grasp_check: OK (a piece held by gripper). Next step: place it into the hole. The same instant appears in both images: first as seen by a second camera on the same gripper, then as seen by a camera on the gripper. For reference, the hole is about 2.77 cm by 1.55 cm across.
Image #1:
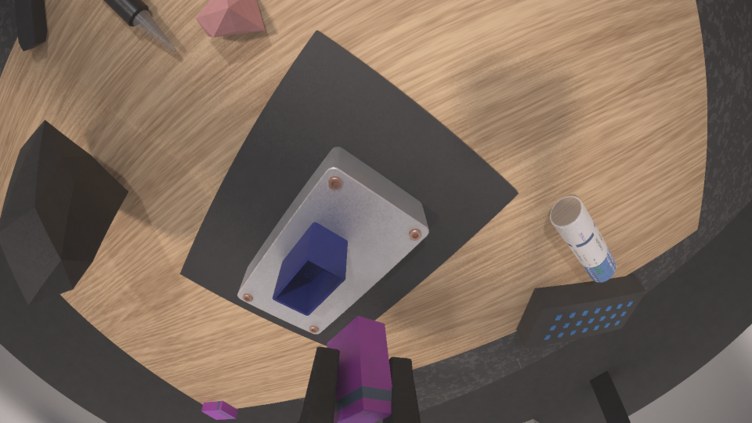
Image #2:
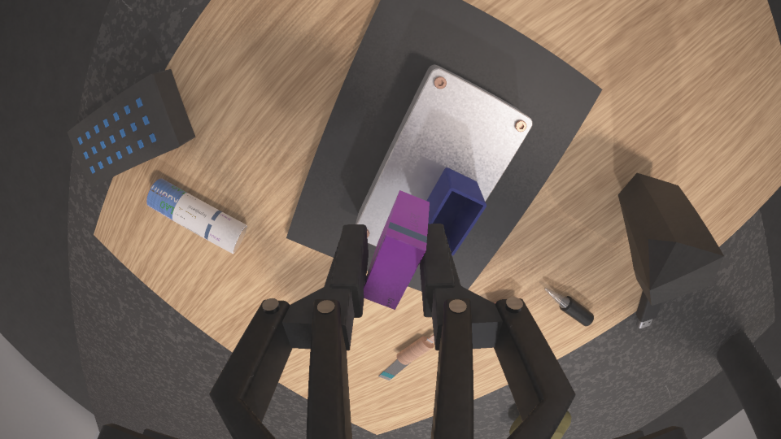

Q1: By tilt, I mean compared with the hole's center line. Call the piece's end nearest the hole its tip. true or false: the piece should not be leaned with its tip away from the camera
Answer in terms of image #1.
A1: false
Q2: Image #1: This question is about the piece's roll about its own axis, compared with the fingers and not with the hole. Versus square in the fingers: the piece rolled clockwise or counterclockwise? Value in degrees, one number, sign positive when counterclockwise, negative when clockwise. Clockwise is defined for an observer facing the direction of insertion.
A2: -22
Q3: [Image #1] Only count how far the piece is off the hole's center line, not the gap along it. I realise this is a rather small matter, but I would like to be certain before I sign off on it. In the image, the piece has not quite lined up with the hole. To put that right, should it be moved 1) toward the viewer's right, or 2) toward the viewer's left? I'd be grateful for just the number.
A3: 2
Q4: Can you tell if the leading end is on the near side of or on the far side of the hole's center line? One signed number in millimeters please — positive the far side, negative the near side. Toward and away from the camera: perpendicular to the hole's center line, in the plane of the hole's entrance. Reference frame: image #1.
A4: 9.4
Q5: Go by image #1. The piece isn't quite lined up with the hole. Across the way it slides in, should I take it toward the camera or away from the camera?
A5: toward
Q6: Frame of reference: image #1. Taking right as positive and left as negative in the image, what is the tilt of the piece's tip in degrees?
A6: -4°
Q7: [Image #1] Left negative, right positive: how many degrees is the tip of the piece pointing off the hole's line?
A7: -4°
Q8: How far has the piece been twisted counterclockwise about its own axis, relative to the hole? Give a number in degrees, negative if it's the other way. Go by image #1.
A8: 4
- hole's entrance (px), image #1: (307, 289)
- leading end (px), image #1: (354, 333)
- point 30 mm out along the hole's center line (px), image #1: (297, 351)
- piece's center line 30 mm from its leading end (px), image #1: (358, 404)
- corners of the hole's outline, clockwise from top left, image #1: (307, 260), (342, 278), (306, 313), (275, 298)
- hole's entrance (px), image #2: (452, 223)
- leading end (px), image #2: (402, 222)
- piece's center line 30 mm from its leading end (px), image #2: (393, 263)
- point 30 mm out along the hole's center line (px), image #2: (459, 266)
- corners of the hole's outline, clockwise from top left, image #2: (452, 190), (483, 205), (451, 253), (421, 241)
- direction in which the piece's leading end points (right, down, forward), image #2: [0.13, -0.42, 0.90]
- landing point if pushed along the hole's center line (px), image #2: (403, 207)
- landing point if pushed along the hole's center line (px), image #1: (355, 309)
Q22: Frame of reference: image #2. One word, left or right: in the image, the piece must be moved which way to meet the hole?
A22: right
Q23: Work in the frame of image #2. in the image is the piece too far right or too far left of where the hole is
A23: too far left
